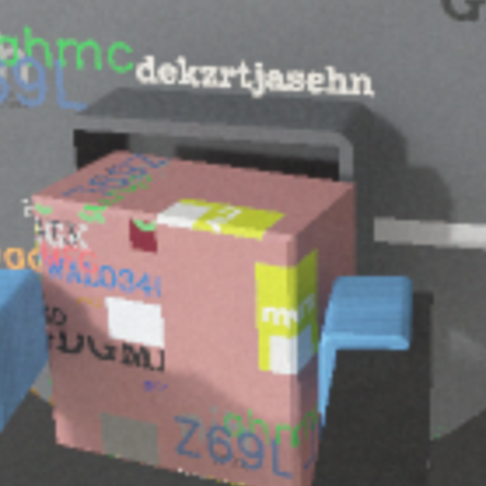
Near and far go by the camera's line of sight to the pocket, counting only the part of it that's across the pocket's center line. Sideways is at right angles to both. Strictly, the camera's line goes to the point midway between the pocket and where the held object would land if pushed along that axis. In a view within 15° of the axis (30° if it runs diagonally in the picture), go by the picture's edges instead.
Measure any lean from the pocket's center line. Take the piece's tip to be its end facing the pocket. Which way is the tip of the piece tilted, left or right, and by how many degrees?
Right, 9 degrees
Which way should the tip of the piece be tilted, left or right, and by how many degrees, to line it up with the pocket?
Left, 9 degrees
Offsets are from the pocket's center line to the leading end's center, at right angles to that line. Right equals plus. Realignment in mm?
-5.4 mm
